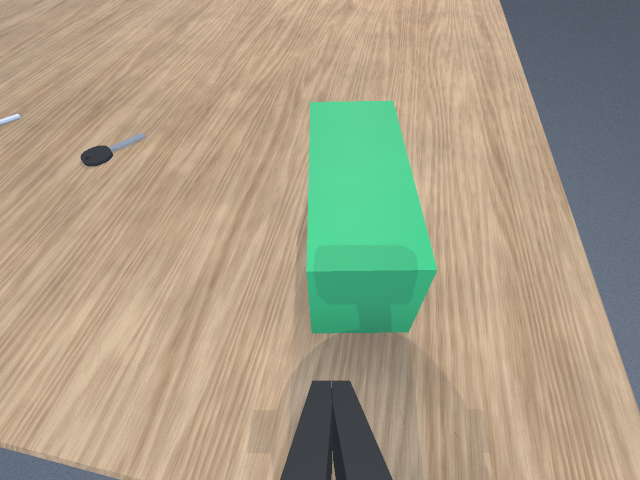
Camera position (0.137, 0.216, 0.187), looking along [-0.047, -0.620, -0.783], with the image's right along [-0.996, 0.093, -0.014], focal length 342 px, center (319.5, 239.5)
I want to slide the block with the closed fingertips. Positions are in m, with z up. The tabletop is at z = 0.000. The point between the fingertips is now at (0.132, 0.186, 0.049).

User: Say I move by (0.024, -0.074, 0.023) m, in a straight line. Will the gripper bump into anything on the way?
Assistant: No

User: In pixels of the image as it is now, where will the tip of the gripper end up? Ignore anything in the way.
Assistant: (261, 221)
